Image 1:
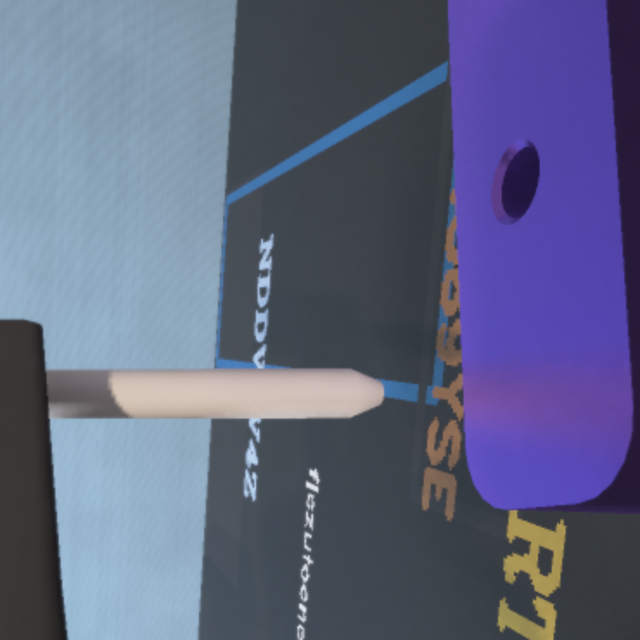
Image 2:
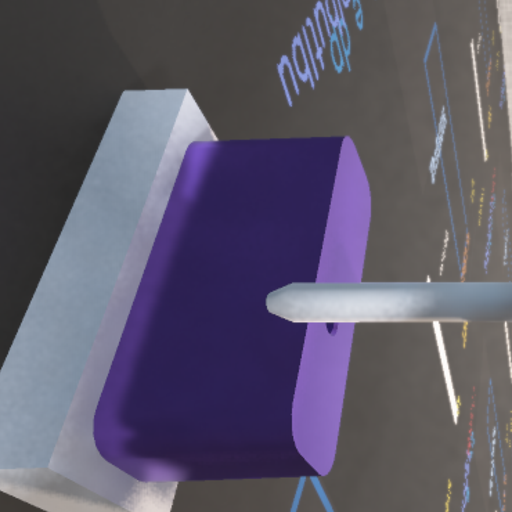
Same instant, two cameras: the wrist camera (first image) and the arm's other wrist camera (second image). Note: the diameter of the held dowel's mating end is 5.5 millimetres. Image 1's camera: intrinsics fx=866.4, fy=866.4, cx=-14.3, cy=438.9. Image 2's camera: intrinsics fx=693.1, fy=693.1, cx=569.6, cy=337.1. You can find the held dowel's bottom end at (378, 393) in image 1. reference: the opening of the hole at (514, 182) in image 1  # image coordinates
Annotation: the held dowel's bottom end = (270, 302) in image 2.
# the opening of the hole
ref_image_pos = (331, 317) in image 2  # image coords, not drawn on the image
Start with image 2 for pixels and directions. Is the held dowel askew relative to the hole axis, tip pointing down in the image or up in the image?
up
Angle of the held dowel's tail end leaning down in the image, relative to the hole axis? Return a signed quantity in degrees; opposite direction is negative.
2
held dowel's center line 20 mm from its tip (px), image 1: (197, 393)
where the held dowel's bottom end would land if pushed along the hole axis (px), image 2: (263, 302)
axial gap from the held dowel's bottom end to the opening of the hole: 1 mm
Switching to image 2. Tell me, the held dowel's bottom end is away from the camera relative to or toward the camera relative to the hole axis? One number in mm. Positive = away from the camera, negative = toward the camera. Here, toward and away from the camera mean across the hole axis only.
-28
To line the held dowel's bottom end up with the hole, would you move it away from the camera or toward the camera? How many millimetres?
28 mm away
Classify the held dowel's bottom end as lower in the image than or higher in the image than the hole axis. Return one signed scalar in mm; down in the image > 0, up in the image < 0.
-3
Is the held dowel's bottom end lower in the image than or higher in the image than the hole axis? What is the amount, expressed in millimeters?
3 mm higher
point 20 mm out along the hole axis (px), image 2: (442, 313)
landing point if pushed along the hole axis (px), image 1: (388, 393)
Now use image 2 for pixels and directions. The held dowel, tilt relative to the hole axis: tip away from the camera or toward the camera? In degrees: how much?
1° away
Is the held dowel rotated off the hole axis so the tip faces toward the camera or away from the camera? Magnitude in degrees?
1° away
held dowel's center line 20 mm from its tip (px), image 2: (413, 302)
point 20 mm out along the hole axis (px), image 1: (277, 176)
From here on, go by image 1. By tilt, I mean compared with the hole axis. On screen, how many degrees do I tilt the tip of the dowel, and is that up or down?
2°, down
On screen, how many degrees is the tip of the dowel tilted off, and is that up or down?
2°, up
